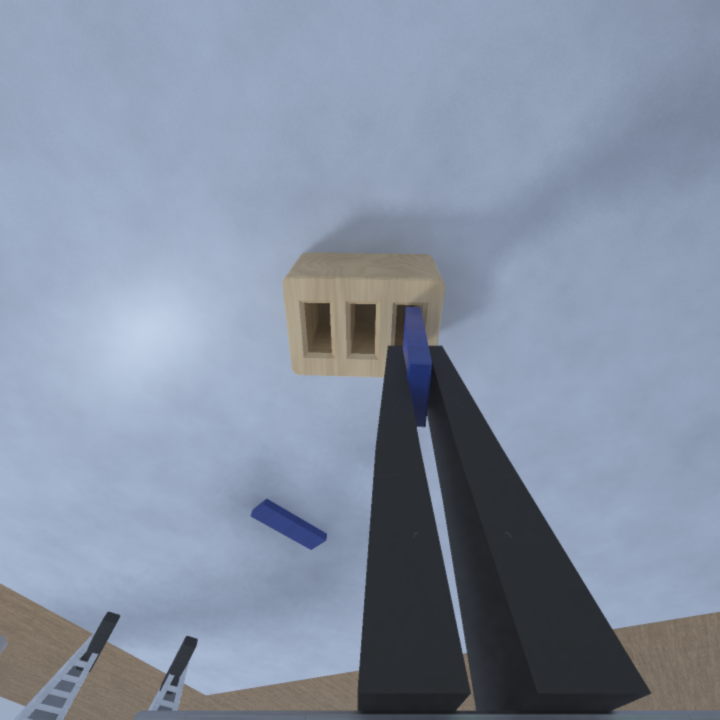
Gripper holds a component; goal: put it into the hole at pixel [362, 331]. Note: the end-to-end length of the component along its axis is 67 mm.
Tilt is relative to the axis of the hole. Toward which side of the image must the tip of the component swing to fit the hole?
Left

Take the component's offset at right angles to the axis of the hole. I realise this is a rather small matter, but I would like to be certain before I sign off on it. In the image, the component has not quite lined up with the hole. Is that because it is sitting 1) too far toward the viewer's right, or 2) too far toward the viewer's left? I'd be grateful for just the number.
1

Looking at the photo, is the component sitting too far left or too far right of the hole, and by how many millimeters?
Too far right, 23 mm

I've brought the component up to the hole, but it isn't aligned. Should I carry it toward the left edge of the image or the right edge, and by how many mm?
The left edge, 23 mm

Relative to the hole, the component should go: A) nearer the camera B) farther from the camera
B

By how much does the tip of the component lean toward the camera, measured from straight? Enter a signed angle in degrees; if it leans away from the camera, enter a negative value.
-9.5°

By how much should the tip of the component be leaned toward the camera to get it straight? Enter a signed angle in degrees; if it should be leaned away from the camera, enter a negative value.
9.5°

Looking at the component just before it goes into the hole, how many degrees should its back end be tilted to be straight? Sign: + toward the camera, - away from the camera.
-9.5°
